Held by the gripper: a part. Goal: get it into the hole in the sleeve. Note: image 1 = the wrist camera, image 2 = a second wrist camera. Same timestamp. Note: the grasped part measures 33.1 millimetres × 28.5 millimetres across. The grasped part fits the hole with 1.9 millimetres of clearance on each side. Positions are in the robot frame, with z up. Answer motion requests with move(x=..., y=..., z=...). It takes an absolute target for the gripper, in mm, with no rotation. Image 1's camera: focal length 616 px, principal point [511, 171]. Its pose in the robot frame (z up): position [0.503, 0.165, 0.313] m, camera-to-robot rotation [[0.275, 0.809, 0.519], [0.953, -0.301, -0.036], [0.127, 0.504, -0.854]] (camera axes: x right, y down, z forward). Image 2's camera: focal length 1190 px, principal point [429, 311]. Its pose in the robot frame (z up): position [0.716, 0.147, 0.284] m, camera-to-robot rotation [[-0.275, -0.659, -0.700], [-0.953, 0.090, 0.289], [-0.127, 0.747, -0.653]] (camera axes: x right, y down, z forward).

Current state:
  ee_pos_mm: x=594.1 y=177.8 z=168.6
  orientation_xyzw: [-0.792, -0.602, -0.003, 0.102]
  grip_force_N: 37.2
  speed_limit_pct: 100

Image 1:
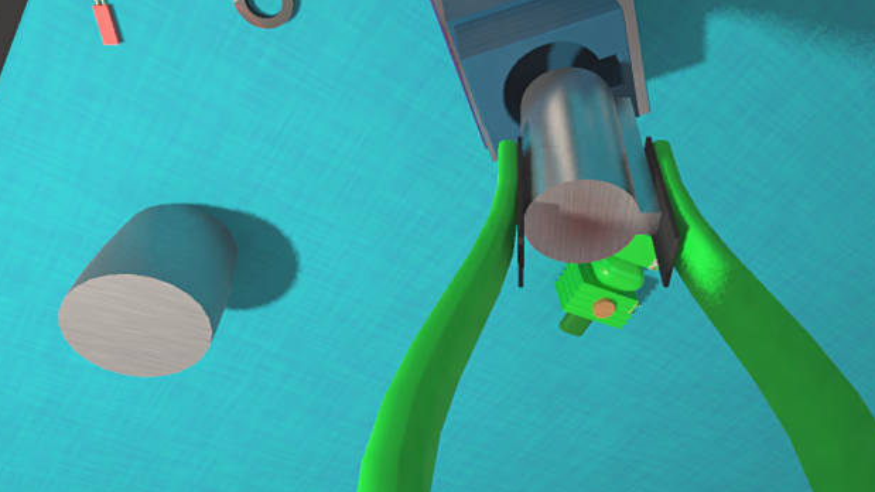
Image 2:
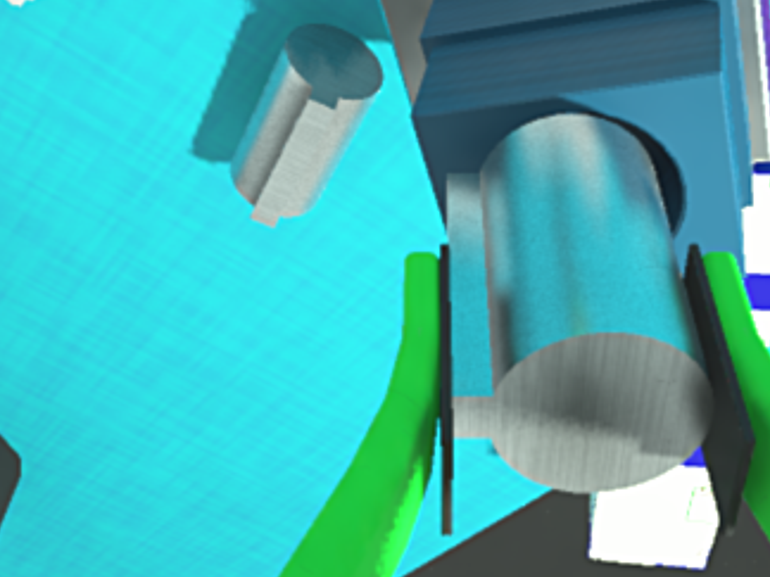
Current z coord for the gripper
168.6
